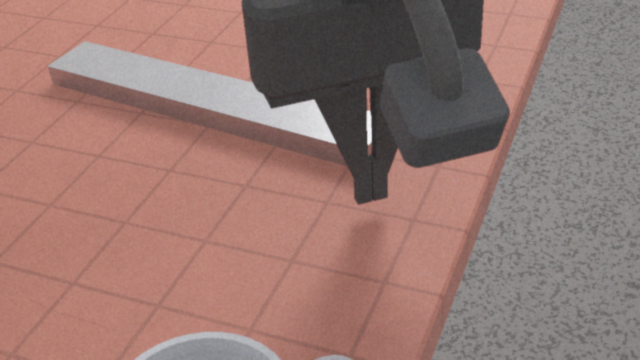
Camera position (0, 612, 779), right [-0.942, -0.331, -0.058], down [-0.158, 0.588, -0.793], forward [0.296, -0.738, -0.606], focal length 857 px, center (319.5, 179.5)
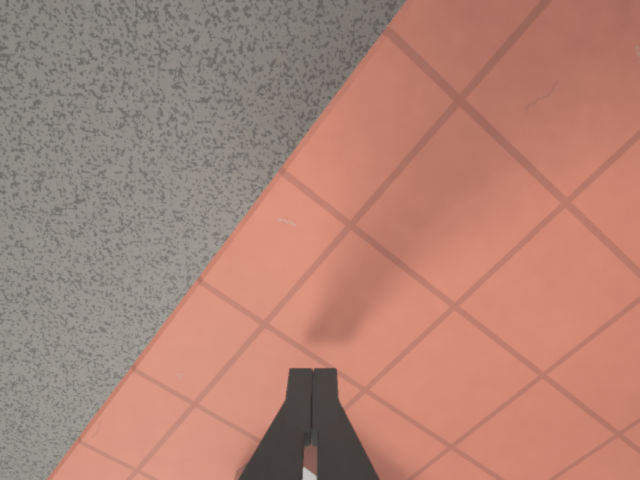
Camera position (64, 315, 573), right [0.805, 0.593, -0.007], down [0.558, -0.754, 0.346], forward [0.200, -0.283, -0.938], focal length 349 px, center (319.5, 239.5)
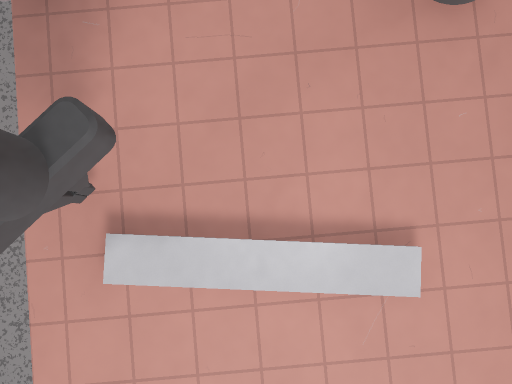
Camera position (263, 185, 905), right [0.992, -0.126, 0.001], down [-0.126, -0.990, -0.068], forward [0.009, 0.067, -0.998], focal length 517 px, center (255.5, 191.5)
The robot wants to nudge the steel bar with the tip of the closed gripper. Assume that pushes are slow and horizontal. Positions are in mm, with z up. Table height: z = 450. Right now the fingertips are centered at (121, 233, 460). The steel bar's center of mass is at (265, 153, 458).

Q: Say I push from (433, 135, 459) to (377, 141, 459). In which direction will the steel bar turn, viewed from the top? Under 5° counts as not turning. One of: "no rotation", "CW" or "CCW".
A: no rotation
